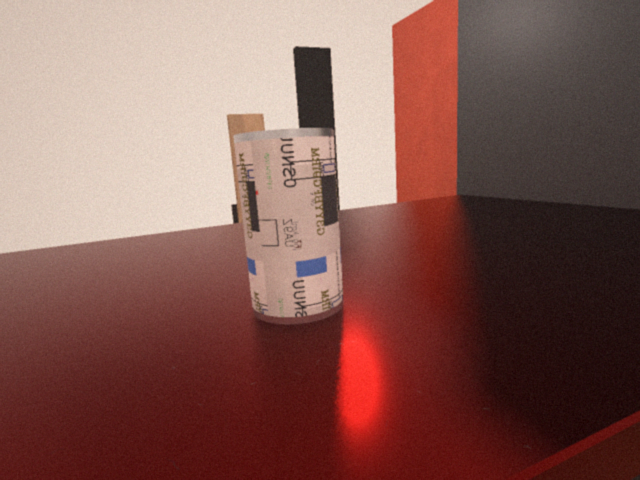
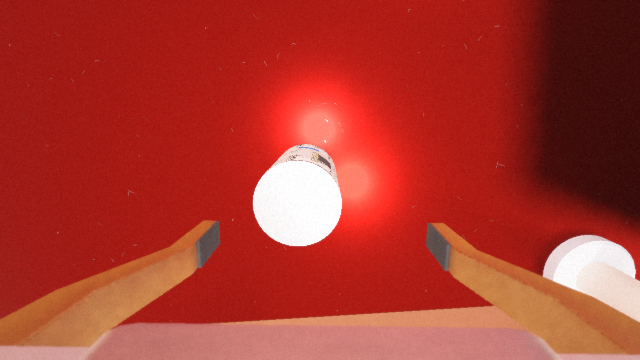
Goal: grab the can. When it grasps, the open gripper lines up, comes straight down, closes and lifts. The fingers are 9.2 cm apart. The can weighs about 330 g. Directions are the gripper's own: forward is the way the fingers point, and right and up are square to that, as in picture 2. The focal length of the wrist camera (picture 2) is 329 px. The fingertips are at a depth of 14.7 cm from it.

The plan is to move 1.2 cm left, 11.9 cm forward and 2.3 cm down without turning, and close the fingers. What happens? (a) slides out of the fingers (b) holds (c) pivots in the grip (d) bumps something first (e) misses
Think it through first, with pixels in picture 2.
Open fingertips: [251, 205] and [364, 206]
Their height above the table: 10.0 cm
Way in: clear.
The fingers overlap it by 2.2 cm from their tips.
Width at the pads: 6.6 cm
Once gripped, the pads press on it about 5° from head-on.
Weight: about 330 g
Center of mass: [302, 186], 0.8 cm horizontally from the middle of where it's gripped
The pads can hold that.
Answer: b

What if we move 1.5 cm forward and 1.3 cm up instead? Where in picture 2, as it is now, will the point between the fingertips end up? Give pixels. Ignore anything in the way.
[323, 195]

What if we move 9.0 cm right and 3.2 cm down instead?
[516, 301]

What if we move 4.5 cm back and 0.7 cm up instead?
[322, 264]

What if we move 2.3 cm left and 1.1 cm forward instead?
[274, 224]
